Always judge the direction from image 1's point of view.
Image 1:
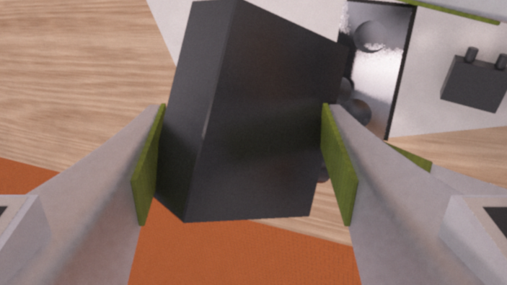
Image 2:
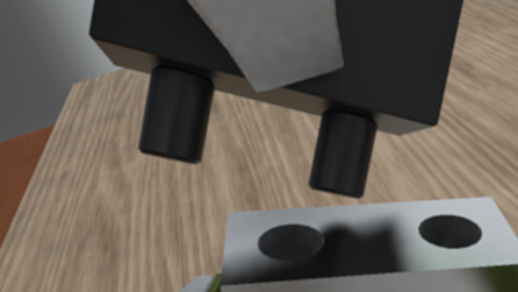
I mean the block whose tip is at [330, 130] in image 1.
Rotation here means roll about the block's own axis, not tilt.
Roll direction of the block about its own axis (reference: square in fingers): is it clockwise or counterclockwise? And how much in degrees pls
21° clockwise
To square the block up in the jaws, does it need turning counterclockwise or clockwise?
counterclockwise
